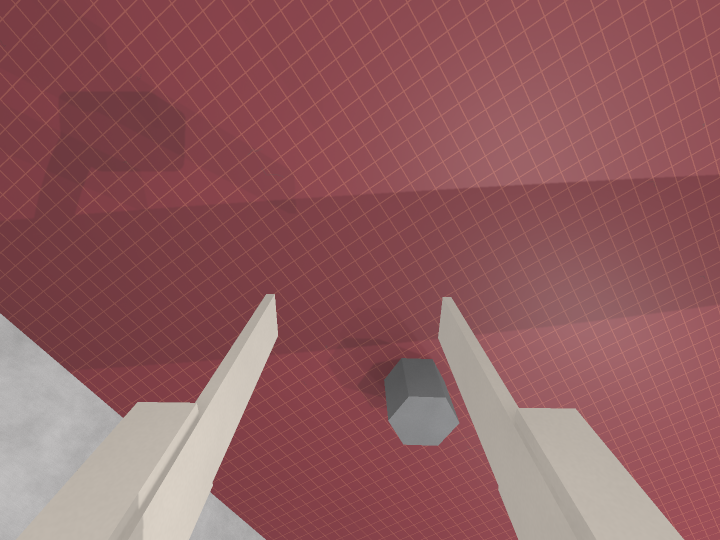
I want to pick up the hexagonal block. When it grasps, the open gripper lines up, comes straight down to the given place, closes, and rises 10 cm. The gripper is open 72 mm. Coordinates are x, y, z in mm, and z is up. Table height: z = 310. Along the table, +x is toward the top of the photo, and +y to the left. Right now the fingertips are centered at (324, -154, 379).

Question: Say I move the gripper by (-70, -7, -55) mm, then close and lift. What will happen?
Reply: A finger hits the hexagonal block on the way in.
